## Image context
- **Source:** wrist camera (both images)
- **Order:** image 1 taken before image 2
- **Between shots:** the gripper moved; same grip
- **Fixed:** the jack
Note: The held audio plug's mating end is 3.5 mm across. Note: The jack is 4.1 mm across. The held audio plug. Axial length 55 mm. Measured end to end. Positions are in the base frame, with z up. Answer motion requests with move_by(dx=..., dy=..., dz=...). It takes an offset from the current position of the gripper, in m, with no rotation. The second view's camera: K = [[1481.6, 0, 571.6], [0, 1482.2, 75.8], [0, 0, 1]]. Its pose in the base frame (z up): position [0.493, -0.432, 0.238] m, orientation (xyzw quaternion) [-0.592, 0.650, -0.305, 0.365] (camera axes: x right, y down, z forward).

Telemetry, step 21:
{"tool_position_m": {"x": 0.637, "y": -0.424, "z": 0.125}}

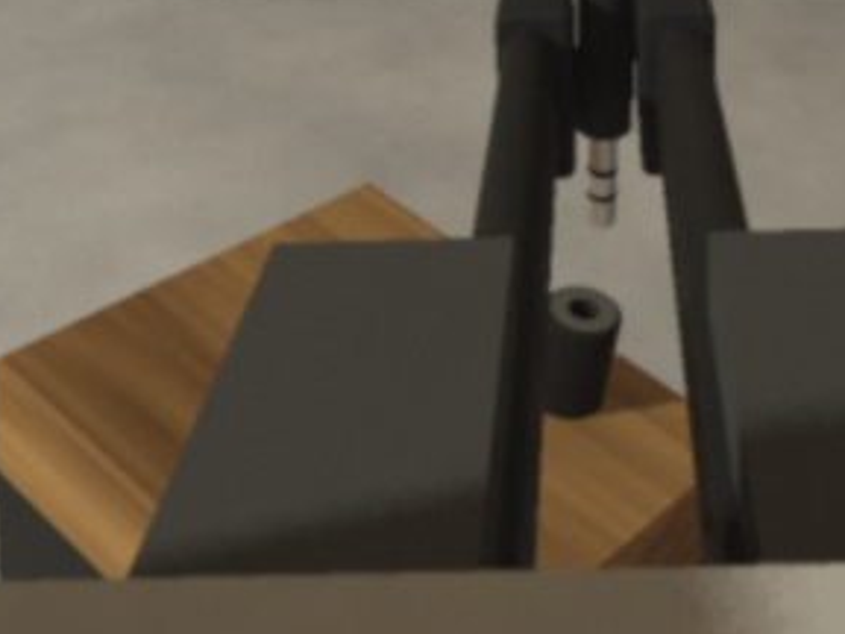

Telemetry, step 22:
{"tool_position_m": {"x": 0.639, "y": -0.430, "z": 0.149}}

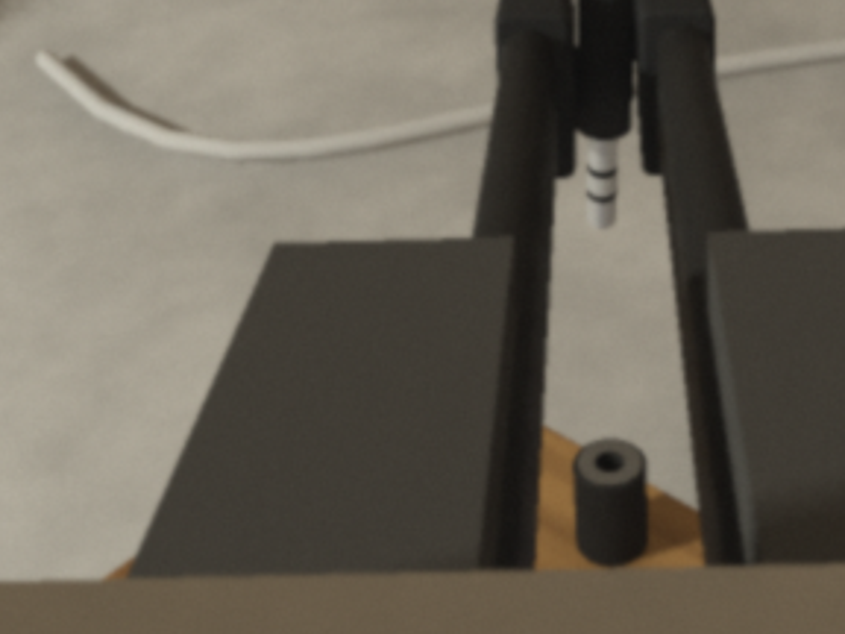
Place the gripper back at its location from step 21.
move_by(dx=-0.002, dy=0.006, dz=-0.024)
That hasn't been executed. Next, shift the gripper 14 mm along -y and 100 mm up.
move_by(dx=0.000, dy=-0.014, dz=0.100)
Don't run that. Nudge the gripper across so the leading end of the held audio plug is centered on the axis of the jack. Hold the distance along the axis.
move_by(dx=0.000, dy=0.000, dz=0.000)
